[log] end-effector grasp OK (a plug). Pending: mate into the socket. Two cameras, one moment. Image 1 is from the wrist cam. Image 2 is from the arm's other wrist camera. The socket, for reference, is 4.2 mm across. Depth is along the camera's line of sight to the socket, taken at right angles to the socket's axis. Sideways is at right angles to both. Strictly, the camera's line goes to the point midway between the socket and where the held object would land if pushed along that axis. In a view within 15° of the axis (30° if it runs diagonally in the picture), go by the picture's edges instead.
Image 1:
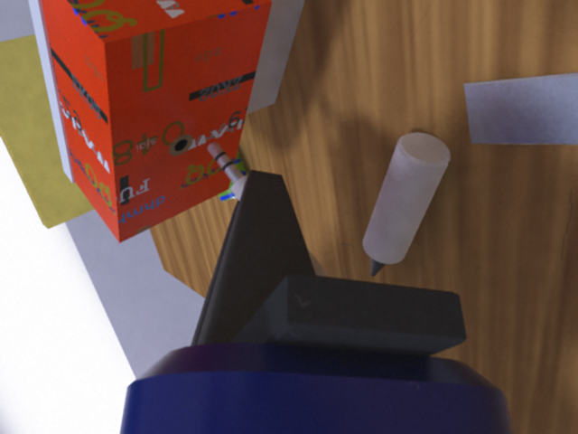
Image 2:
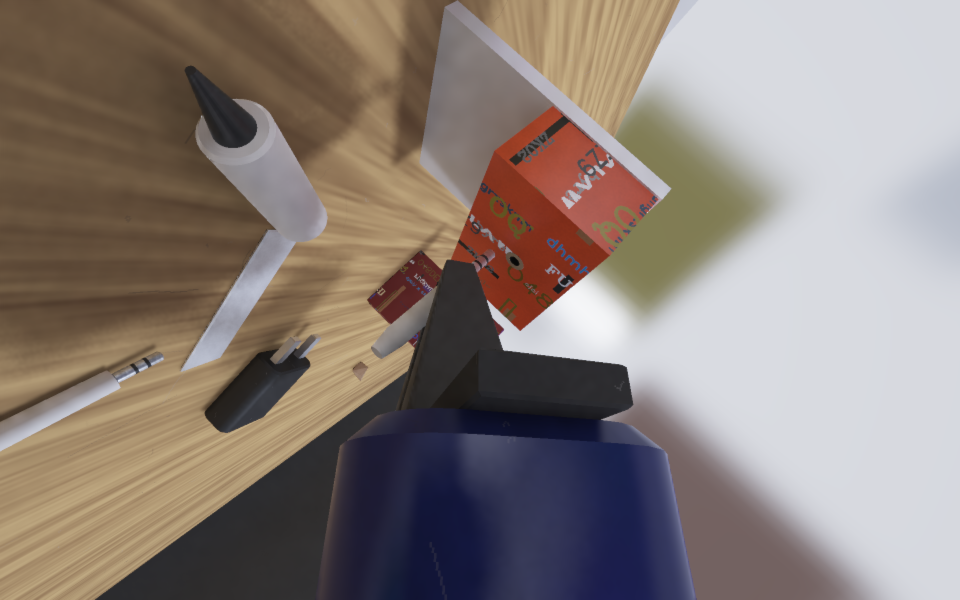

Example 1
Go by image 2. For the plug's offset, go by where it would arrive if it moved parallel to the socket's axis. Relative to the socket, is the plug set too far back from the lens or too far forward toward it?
Too far back from the lens, 0.8 mm.
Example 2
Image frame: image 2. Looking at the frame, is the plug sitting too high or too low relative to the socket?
Too high
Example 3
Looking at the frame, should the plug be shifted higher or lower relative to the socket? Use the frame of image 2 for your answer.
Lower
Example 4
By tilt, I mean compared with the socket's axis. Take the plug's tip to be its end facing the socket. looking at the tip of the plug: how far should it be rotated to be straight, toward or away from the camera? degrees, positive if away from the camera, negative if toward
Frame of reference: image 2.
-7°
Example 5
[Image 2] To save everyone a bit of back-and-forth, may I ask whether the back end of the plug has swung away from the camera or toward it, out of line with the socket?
Toward
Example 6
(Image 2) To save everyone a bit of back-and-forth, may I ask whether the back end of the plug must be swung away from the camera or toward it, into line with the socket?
Away
